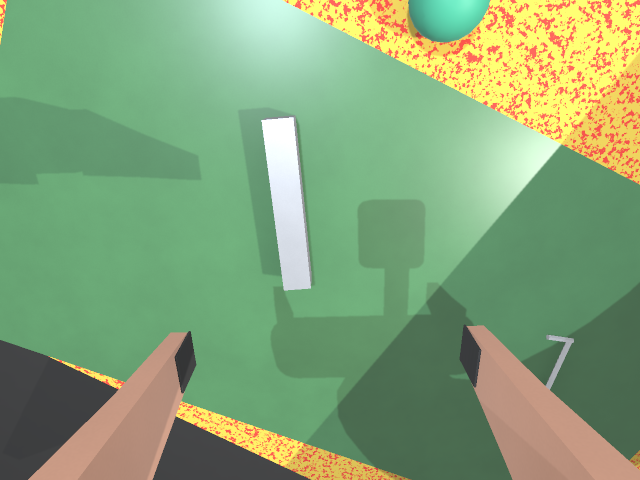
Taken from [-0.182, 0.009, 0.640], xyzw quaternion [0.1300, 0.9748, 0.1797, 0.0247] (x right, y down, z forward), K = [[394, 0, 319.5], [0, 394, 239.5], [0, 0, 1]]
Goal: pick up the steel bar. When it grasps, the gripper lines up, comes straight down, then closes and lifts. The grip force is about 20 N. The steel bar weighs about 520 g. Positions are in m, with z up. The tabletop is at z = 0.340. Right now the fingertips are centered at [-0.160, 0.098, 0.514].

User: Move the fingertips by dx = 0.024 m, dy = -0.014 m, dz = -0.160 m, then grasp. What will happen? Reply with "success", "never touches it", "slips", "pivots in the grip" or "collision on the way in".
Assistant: success

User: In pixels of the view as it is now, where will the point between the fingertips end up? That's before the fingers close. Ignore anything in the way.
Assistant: [288, 208]

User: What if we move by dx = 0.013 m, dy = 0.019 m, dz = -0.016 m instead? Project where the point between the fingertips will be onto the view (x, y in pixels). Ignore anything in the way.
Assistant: [308, 365]

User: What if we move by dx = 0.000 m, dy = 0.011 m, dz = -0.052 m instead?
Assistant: [330, 300]
